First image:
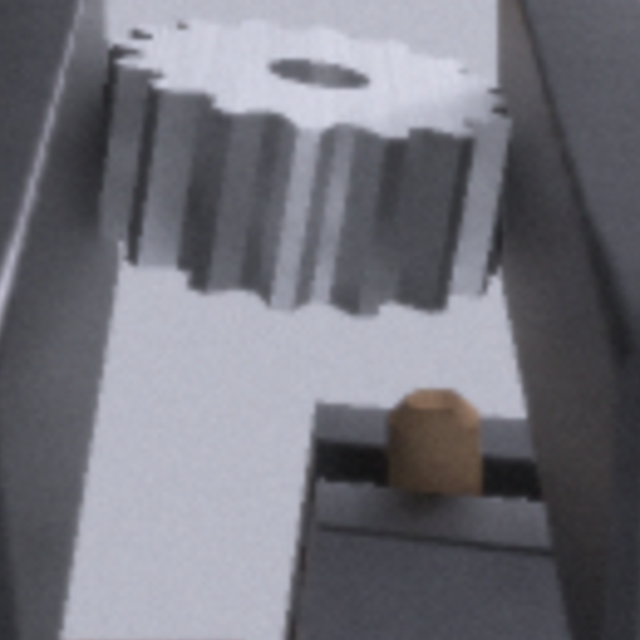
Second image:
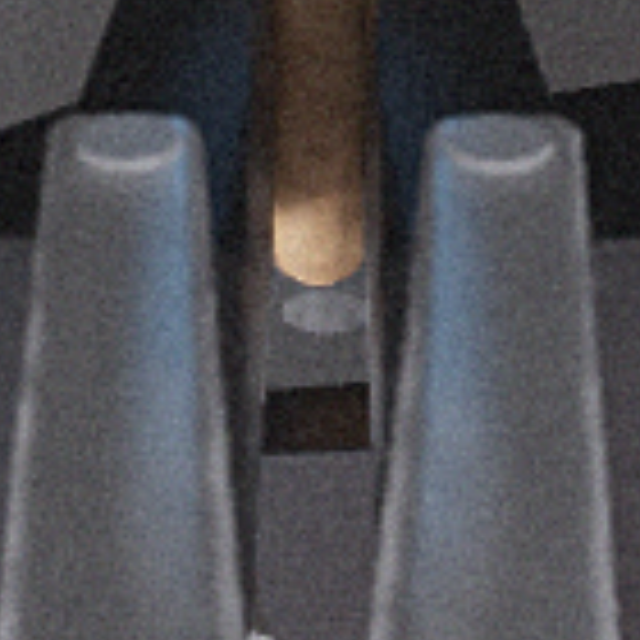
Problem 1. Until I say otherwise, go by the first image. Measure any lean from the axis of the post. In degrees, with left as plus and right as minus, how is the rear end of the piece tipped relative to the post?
-10°
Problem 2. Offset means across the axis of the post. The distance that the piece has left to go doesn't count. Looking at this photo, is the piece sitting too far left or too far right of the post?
It's sitting too far left.
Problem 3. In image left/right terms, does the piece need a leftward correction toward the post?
No
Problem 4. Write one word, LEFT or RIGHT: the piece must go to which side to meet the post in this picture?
RIGHT
